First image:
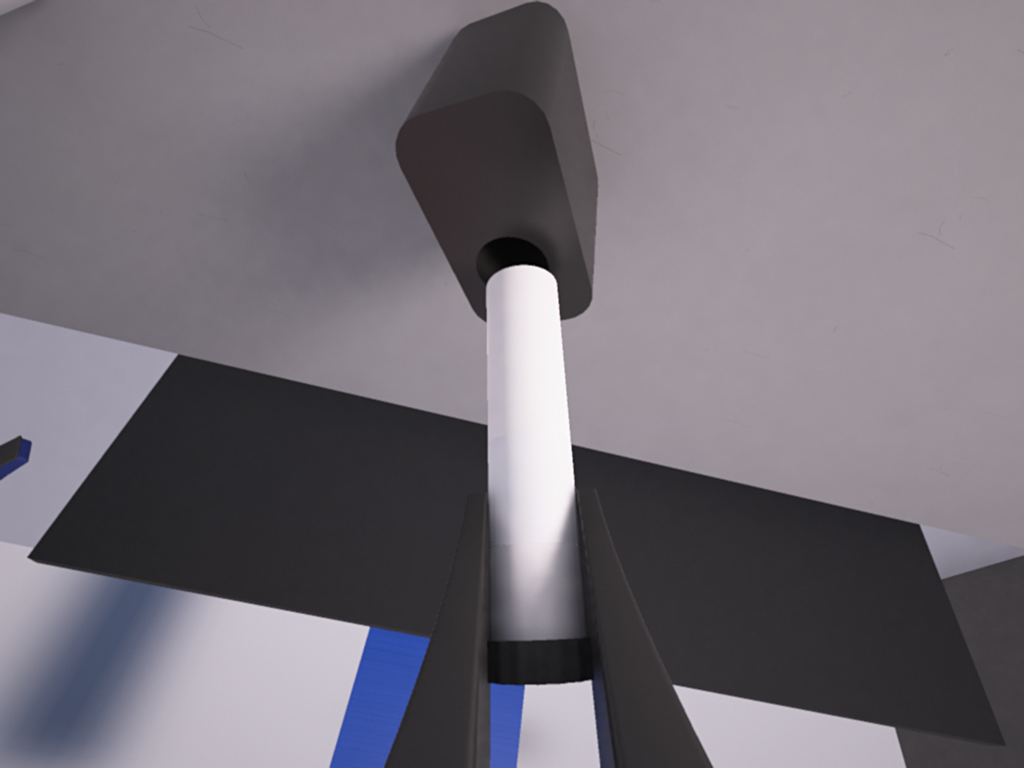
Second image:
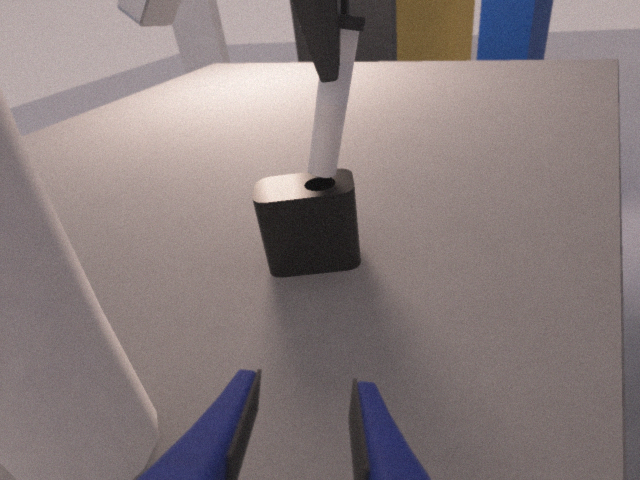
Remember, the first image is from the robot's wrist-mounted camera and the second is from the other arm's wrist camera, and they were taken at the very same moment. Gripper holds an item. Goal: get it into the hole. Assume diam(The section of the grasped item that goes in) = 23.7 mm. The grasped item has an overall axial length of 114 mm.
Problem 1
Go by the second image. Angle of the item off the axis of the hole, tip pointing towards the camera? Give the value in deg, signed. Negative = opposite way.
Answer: 4.6
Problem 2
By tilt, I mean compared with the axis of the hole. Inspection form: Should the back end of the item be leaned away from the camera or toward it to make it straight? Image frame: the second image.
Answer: The back end should be leaned 4.6° toward the camera.
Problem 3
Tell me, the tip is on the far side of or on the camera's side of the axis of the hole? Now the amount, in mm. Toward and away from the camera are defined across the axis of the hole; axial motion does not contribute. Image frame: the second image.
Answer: Far side, 3.5 mm
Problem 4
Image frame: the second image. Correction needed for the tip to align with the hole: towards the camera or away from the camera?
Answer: Towards
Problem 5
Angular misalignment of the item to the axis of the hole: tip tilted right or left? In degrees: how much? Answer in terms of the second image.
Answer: Left, 14.9 degrees
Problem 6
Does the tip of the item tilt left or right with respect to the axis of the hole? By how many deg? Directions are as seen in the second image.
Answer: Left, 14.9 degrees
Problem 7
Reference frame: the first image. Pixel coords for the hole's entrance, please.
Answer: (512,268)
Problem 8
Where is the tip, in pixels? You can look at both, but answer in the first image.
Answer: (521,285)
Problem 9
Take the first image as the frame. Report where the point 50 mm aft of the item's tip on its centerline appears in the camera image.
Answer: (528,423)
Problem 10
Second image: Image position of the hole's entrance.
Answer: (319,183)
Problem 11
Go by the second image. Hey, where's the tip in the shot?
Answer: (321,173)
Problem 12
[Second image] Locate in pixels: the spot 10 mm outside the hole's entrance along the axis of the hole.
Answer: (318,172)
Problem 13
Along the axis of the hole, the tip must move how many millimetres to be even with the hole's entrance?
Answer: 7.5 mm
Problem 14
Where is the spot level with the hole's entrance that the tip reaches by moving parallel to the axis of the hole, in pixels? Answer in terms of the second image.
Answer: (322,181)
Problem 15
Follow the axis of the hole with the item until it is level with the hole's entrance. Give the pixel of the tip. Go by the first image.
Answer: (524,271)
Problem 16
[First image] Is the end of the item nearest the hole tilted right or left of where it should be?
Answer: left
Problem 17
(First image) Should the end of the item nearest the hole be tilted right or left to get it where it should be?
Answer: right
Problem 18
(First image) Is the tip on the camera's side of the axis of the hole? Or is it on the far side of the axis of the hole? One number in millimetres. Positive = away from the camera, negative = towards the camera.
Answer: 0.5
